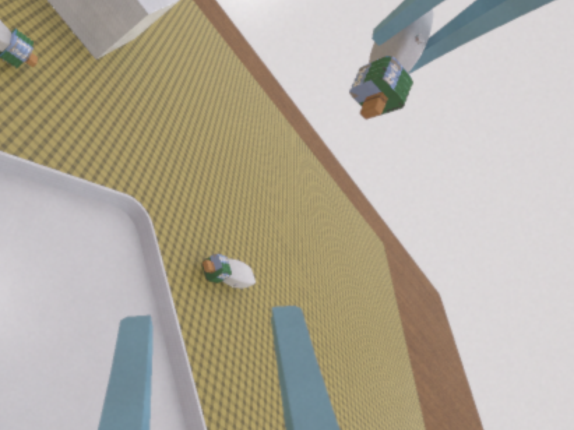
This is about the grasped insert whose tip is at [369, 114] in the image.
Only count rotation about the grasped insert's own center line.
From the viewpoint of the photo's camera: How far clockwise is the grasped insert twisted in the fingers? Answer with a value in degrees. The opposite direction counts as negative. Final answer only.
5.9
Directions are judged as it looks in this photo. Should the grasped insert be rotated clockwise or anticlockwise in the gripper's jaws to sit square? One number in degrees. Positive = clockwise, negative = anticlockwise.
-5.9
